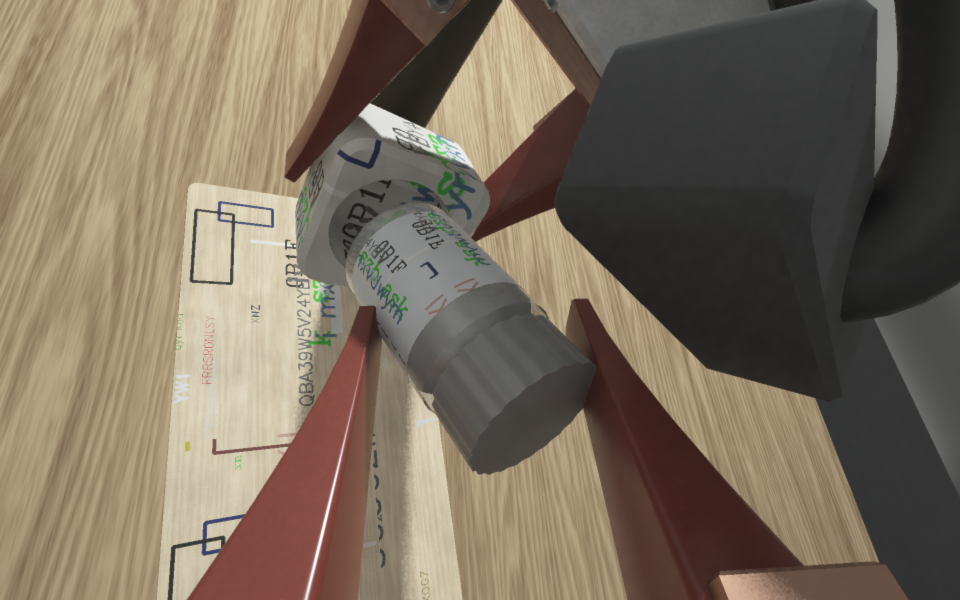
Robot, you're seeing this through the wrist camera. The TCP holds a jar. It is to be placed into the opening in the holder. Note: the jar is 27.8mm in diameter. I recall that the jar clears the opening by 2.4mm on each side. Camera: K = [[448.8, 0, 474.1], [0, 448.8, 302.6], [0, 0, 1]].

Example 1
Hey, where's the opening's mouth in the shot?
(392, 234)

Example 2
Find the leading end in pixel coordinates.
(400, 252)

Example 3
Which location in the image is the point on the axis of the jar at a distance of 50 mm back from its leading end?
(532, 415)

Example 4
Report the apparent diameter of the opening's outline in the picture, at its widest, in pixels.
123 px

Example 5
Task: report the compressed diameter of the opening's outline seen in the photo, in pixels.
101 px

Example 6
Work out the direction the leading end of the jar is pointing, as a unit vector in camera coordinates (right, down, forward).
[-0.54, -0.61, 0.59]

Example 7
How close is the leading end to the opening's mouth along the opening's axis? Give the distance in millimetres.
16.7 mm

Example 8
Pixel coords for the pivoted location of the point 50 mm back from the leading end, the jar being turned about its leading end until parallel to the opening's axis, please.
(456, 444)

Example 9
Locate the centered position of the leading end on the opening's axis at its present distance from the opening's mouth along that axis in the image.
(403, 274)

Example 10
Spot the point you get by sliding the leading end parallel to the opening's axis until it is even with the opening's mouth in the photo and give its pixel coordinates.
(388, 214)

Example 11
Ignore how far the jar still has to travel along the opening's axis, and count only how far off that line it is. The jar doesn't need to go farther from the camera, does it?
Yes, it does.

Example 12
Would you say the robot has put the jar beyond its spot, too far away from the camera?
No

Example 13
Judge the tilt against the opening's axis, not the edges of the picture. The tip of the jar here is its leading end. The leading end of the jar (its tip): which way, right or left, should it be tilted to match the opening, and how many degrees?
Right, 15°

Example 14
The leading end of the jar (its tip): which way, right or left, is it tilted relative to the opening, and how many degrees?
Left, 15°

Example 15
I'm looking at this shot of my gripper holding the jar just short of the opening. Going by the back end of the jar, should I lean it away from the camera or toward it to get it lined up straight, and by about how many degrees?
Toward the camera, 3°

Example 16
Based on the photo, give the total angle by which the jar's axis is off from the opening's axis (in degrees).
16 degrees
